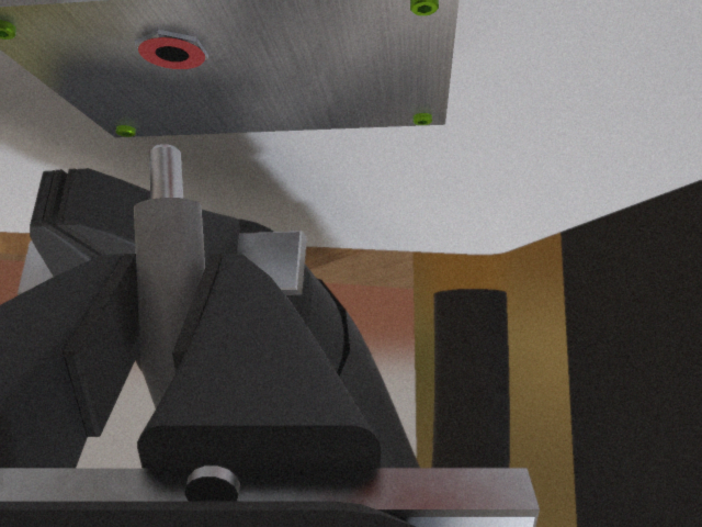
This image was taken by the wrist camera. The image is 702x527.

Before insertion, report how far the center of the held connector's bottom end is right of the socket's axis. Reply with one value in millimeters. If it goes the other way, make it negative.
-1

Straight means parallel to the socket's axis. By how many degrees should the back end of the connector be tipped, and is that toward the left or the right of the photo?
6°, toward the left.

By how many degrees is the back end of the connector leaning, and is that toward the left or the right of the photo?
6°, toward the right.

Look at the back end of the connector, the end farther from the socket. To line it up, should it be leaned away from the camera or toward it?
Away

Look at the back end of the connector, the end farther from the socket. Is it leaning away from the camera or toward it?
Toward it

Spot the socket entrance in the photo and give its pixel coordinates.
(172,54)

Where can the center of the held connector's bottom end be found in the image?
(164,148)

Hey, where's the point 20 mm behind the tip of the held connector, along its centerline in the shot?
(170,257)

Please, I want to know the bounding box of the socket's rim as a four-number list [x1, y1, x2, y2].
[155, 45, 189, 61]

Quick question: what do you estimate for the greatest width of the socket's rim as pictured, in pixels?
34

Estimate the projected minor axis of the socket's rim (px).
15

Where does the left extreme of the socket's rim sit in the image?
(155,51)

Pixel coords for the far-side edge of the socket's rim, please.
(171,61)

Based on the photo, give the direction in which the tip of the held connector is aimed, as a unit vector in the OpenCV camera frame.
[-0.11, -0.97, 0.20]

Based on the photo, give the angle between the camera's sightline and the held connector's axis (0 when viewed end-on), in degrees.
68

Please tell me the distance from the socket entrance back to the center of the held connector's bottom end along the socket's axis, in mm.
18

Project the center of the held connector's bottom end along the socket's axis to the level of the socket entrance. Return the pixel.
(169,54)

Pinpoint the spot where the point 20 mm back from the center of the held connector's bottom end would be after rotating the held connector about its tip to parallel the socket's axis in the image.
(158,259)

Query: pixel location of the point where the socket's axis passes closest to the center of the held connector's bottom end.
(167,148)
